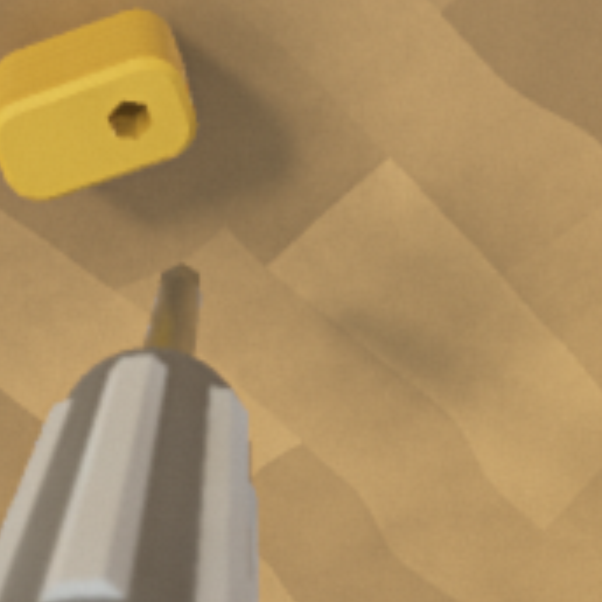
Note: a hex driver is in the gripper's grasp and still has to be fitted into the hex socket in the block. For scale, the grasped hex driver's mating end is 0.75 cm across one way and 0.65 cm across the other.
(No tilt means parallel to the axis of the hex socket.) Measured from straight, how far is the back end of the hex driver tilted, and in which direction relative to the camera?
20°, toward the camera

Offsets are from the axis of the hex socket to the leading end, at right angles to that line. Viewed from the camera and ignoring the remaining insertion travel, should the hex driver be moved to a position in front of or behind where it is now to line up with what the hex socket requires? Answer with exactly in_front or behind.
in_front

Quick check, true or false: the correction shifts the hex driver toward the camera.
True

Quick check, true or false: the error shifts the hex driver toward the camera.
False

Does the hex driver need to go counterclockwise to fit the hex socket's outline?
Yes

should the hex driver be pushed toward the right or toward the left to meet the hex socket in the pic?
toward the left

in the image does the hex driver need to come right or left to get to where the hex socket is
left

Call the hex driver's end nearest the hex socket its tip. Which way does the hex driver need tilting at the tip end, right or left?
Left

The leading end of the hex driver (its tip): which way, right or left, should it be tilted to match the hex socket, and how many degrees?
Left, 5°

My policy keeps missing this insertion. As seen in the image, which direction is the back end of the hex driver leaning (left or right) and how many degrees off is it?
Left, 5 degrees
